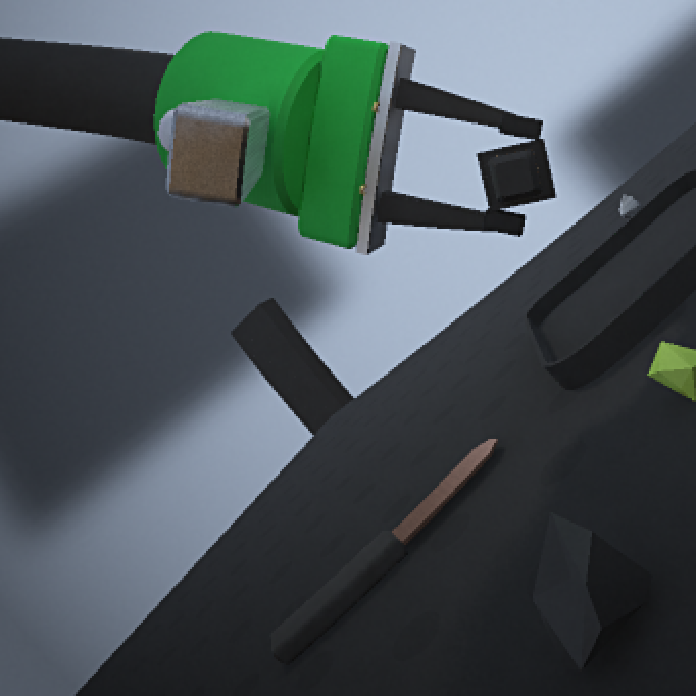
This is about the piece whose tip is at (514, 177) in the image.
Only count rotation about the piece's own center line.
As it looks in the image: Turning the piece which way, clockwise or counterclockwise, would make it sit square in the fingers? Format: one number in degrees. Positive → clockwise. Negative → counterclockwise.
23

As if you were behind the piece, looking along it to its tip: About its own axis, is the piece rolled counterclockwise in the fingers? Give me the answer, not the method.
No

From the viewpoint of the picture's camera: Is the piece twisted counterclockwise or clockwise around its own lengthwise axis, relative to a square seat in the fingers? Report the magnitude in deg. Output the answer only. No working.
Counterclockwise, 23 deg

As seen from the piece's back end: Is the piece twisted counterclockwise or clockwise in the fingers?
Clockwise
